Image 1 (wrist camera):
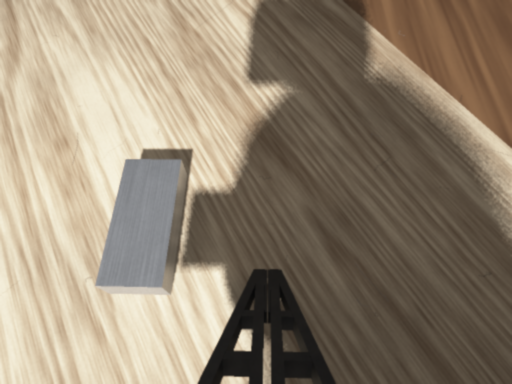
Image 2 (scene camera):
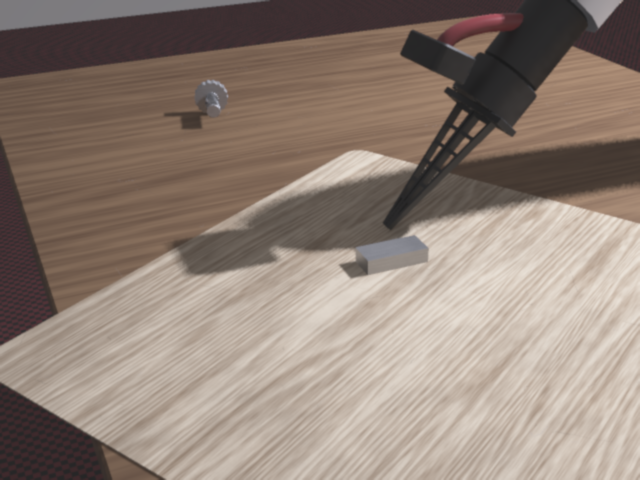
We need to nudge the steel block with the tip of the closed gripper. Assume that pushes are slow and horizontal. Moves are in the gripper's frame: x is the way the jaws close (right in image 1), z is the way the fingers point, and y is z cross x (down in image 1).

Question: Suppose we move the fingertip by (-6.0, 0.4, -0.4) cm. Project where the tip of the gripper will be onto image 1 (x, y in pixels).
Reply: (110, 286)

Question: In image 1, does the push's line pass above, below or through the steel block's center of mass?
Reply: Below it

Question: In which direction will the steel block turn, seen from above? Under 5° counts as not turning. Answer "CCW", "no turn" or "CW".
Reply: CW
